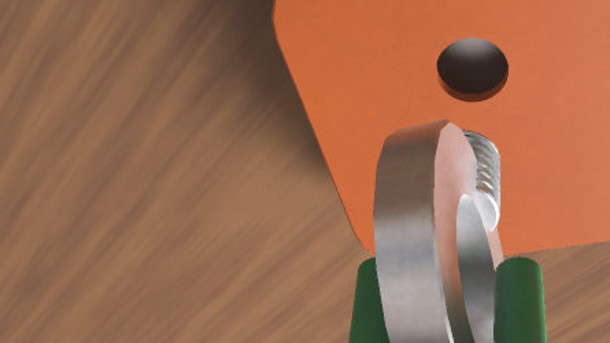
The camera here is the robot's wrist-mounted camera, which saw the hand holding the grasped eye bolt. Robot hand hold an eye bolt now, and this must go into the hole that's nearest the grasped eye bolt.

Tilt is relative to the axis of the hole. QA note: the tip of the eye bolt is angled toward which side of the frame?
Right

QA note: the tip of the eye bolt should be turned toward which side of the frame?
Left

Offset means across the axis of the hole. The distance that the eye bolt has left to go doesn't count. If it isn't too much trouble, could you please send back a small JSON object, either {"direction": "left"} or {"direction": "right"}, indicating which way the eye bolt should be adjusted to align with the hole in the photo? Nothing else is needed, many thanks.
{"direction": "right"}

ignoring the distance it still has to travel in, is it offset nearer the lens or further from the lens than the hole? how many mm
nearer the lens, 1.1 mm
